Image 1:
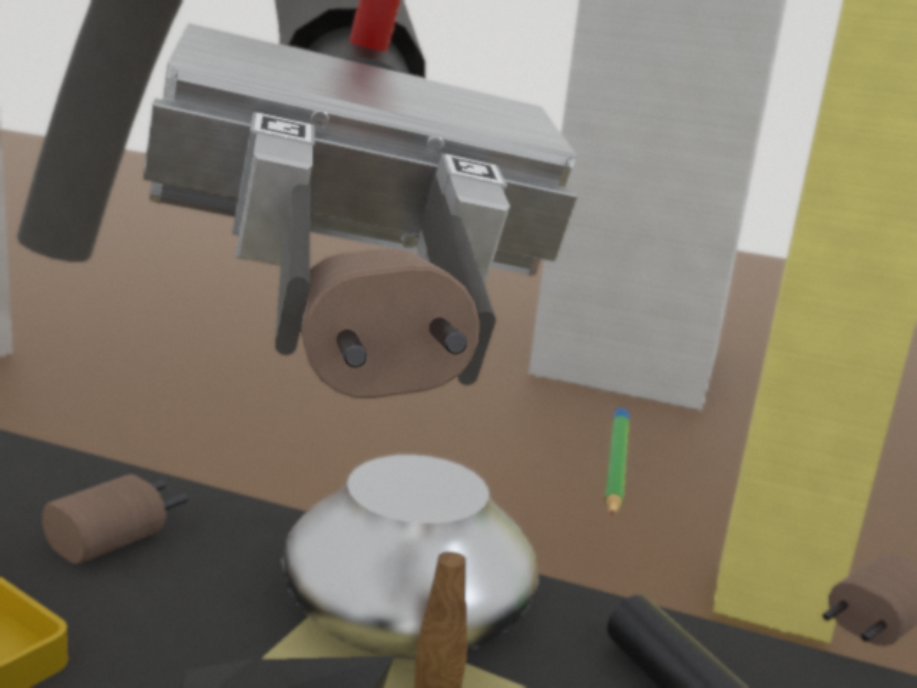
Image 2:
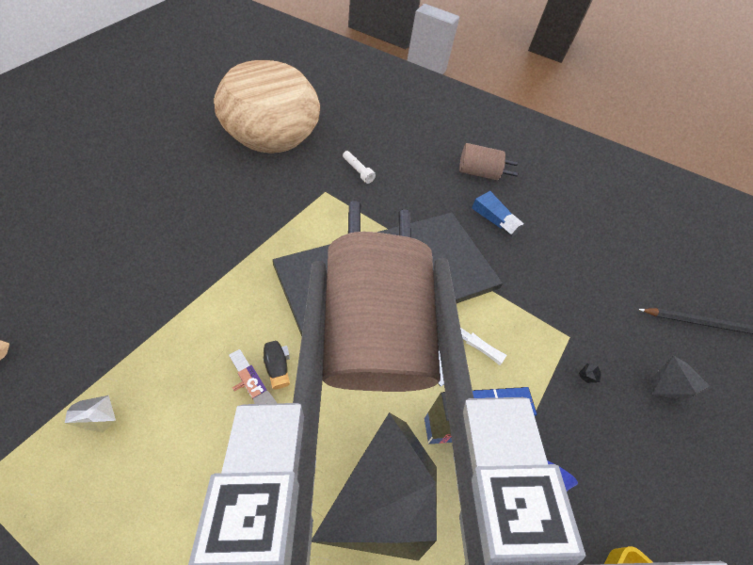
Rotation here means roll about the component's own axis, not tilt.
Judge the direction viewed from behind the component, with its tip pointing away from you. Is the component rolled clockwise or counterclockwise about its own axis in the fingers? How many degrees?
17° clockwise
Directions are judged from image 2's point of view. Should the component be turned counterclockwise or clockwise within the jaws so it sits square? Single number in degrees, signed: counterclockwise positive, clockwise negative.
17
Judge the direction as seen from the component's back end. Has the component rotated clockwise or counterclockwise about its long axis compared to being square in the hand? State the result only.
Clockwise
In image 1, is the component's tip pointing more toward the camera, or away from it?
Toward
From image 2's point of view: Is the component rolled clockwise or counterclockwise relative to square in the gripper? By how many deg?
17° clockwise
